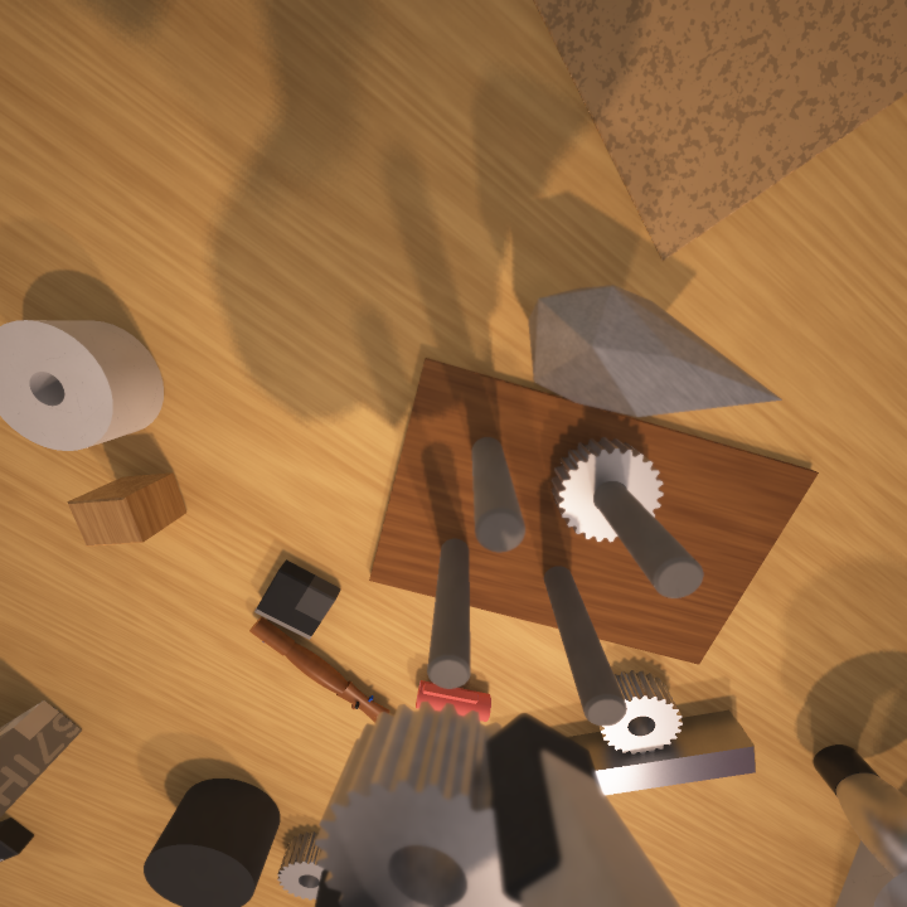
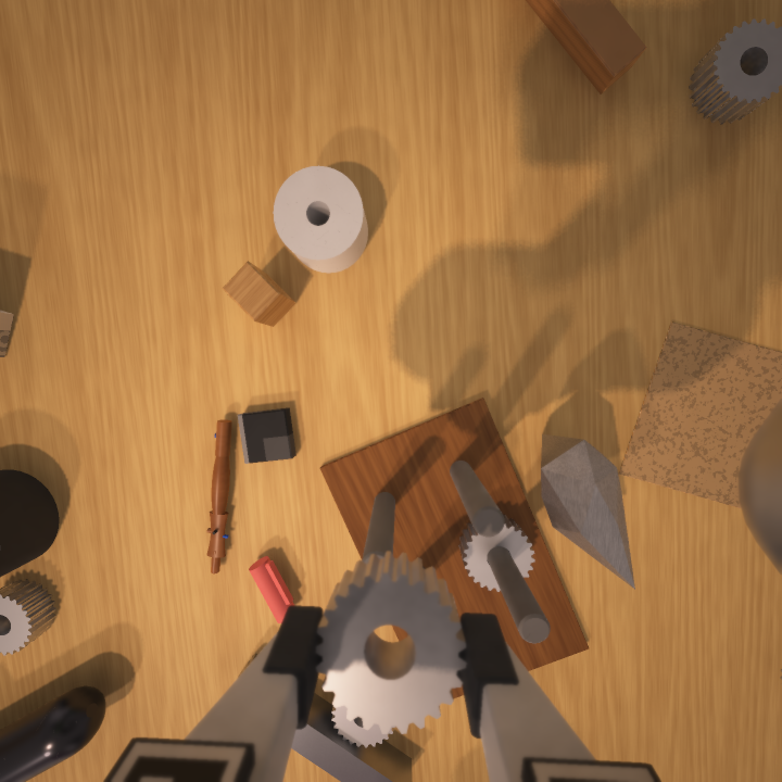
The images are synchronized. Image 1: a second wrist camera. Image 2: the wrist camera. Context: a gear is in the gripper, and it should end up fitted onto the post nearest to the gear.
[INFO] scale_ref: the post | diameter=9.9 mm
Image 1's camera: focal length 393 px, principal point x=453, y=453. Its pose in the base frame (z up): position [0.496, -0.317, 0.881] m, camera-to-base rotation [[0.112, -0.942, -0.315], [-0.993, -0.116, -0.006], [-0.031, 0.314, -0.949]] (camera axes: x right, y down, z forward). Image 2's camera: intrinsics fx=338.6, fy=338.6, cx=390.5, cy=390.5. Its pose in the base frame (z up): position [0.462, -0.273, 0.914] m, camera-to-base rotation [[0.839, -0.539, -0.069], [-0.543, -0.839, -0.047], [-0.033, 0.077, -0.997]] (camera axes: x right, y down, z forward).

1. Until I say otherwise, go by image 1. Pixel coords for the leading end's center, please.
x=443, y=783
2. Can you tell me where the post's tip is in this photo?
x=448, y=674
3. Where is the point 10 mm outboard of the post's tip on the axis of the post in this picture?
x=446, y=717
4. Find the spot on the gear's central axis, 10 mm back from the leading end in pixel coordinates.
x=429, y=862
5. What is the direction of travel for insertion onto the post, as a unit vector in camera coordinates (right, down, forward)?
[0.03, -0.31, 0.95]
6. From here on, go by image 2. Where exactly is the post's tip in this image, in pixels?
x=376, y=567
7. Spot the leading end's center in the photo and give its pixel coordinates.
x=392, y=618
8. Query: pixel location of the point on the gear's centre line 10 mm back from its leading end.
x=390, y=647
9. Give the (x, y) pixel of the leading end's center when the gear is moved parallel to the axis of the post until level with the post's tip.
x=394, y=555
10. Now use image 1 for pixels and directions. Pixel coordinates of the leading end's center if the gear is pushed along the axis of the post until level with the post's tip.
x=450, y=650
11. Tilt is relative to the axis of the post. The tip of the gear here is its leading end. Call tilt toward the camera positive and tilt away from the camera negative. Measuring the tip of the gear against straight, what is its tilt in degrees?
-5°
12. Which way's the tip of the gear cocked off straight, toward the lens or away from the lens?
Away
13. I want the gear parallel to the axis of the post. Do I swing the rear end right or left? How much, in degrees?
right, 8 degrees
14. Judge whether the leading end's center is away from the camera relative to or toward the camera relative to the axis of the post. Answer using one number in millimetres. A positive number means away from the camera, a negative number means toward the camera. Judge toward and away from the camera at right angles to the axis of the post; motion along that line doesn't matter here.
-7
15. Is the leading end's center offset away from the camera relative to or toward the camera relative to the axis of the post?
toward
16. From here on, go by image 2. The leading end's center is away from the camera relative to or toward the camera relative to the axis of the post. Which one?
toward
